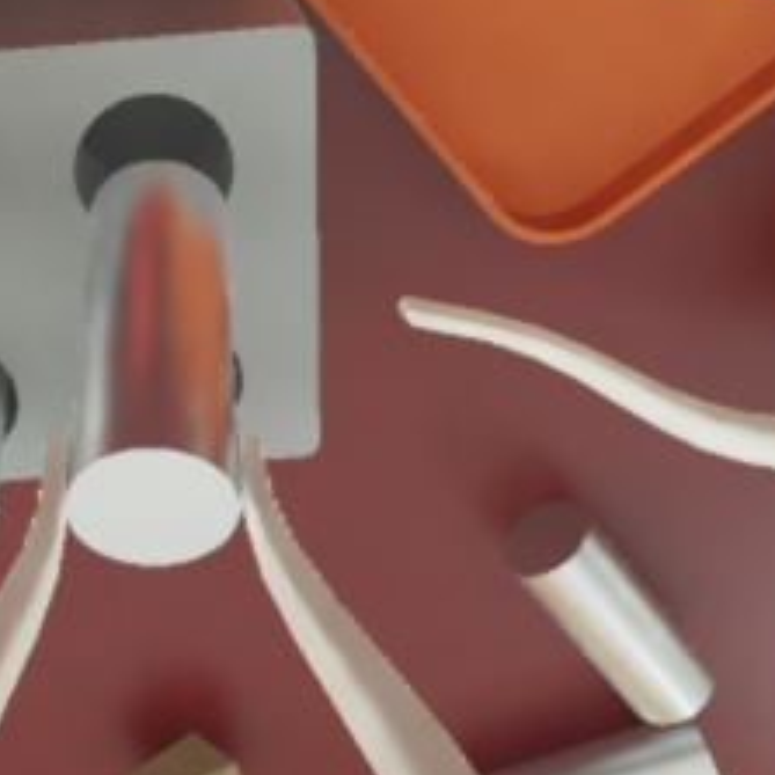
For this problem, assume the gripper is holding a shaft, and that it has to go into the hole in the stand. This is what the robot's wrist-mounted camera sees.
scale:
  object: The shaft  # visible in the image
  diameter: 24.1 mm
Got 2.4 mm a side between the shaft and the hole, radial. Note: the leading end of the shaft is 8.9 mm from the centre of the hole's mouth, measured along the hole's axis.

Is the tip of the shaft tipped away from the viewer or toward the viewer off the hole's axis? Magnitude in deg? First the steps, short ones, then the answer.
If it were straight, the shaft would be seen about 23° from end-on
It's seen about 36° from end-on
Its rear end leans 36 - 23 = 13° away from the viewer, so its tip points toward the viewer
=> 13° toward
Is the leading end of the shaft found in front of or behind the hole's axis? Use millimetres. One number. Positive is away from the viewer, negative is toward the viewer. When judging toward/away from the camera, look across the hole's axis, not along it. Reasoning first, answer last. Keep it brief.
Tip at [158, 218], hole at [153, 171]
Gap along the axis ≈ 8.9 mm
Pushed straight in, it lands at [156, 199]
Its miss has a component of 27.7 px away from the viewer
Scale that way ≈ 5.18 px/mm
Offset = 27.7 / 5.18 = 5.3 mm
=> 5.3
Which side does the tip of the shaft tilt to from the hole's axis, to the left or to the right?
Right
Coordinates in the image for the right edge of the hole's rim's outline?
[233, 162]
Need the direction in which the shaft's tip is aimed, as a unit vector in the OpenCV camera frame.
[0.03, -0.68, 0.73]
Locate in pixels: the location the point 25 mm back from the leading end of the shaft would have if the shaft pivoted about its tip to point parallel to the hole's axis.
[165, 280]
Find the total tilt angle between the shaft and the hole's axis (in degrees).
13
